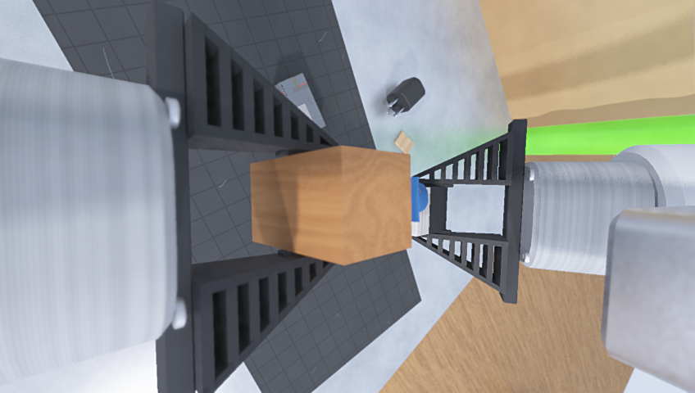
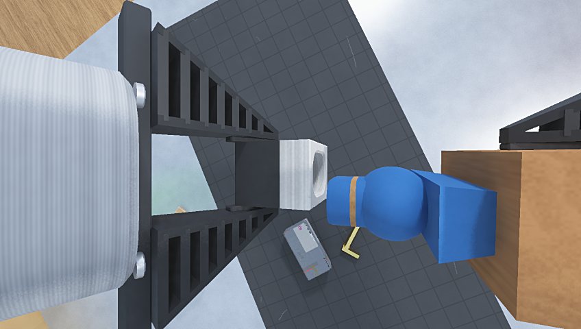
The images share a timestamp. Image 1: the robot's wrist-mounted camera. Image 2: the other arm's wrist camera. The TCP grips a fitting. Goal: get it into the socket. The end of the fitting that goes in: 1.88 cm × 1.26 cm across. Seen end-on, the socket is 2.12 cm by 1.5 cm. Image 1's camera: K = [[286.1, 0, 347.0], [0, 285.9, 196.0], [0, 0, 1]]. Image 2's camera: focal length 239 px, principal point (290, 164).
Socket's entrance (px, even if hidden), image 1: (392, 209)
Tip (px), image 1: (409, 197)
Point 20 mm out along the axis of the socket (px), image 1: (363, 212)
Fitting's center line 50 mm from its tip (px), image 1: (315, 202)
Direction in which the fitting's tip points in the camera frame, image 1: [0.73, -0.03, 0.68]
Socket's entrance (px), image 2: (320, 173)
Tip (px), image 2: (332, 198)
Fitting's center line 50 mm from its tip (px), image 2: (551, 209)
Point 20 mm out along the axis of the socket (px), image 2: (378, 173)
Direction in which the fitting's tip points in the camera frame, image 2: [-0.94, 0.00, 0.33]
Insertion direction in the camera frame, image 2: [-0.94, 0.00, 0.33]
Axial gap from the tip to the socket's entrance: 7 mm
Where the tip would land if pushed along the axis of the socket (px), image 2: (309, 197)
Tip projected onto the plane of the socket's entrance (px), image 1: (418, 196)
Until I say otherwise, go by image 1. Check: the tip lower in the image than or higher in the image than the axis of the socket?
Higher
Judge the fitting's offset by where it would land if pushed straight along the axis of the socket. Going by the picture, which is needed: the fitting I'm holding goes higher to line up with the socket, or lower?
lower
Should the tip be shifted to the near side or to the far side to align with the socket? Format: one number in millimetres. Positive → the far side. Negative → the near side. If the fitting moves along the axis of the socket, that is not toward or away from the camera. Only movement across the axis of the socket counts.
16
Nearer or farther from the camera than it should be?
nearer
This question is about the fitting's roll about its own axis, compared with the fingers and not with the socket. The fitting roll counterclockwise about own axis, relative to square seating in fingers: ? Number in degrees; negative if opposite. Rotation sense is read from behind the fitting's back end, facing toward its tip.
0
